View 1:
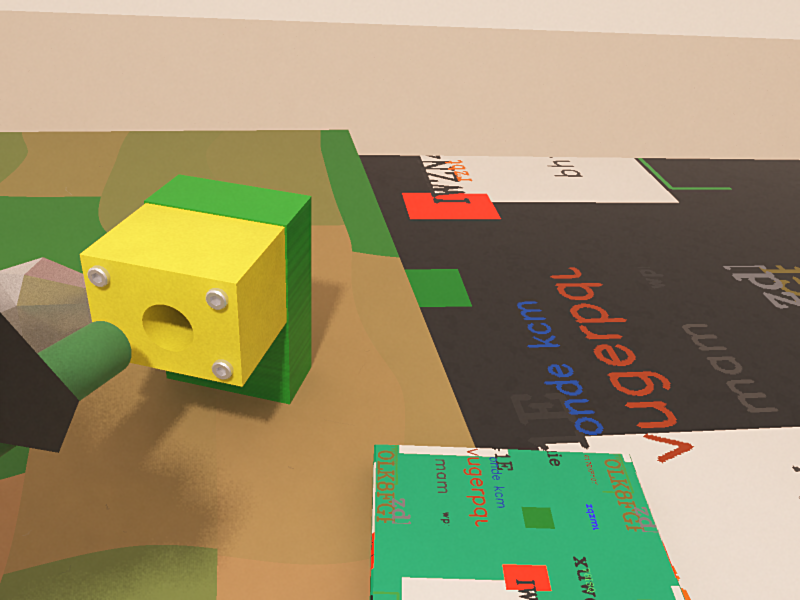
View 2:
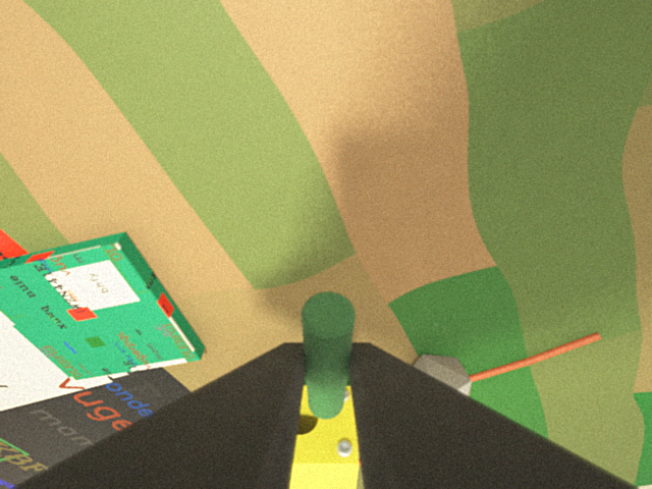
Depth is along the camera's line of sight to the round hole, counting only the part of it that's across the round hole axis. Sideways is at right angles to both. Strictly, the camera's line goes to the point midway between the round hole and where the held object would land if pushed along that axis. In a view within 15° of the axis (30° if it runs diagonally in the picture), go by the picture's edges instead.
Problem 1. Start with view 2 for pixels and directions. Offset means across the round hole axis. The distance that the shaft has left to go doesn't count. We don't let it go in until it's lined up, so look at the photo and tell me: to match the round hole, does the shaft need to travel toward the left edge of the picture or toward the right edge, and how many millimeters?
Toward the left edge, 11.2 mm
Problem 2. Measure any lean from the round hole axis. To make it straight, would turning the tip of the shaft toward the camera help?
Yes
